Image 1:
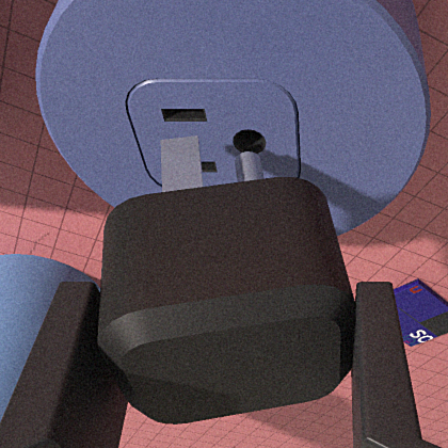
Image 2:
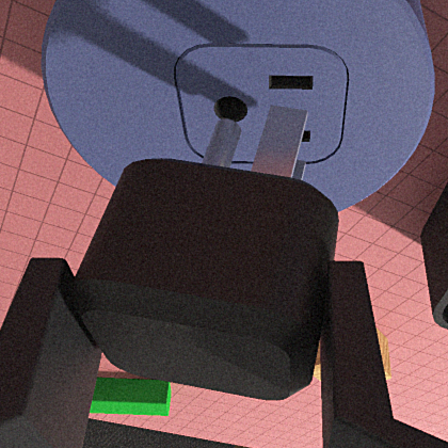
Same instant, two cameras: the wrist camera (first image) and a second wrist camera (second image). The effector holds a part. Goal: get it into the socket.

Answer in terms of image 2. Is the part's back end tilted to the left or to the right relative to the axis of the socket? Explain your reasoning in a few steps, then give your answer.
Tip at (261, 131)
30 mm back along its center line: (217, 273)
If it were straight, that would be at (254, 271)
The difference has a component of 37.0 px to the left
At about 6.68 px/mm, that's 37.0 / 6.68 = 5.5 mm
Its back end leans asin(5.5 / 30) = 11° that way, so its tip points to the right
Answer: Left
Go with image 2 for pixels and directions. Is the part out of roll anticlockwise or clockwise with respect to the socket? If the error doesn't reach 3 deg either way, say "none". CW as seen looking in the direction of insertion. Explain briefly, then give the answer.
Across its tip, its midline runs from (216, 124) to (306, 138)
Matched to the socket, that would run from (216, 124) to (306, 138)
So it's rolled about 0°
Answer: none
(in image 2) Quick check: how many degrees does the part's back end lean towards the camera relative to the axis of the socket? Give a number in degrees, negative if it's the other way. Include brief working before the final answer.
If it were straight, the part would be seen about 43° from end-on
It's seen about 48° from end-on
Its back end leans 48 - 43 = 5° further from the camera, so its tip points nearer to the camera
Answer: -5
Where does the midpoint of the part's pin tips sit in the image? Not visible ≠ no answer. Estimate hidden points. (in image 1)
(215, 164)
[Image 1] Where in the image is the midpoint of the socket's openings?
(218, 142)
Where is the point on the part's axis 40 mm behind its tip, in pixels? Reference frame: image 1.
(236, 349)
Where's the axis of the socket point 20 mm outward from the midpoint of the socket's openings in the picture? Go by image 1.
(205, 223)
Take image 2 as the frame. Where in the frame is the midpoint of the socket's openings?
(262, 110)
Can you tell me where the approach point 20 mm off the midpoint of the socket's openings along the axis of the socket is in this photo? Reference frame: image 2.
(258, 191)
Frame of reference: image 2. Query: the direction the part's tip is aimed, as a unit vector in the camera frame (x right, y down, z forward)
[0.19, -0.82, 0.54]
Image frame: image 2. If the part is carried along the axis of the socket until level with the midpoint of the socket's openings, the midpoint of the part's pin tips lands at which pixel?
(262, 109)
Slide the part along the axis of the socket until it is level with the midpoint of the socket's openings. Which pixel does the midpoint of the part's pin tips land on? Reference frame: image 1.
(218, 142)
